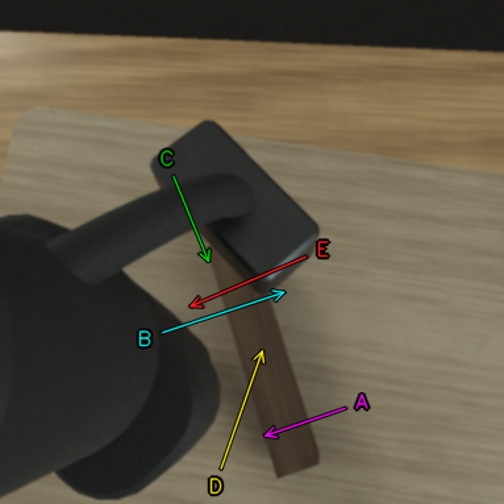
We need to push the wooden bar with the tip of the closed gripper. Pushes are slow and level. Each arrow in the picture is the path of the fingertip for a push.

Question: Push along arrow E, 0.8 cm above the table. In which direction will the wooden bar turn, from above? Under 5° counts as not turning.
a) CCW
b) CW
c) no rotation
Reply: a

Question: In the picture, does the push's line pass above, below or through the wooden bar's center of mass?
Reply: Above it

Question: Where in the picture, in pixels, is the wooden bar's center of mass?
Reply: [263, 352]

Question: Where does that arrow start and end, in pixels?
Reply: From [306, 256] to [190, 306]
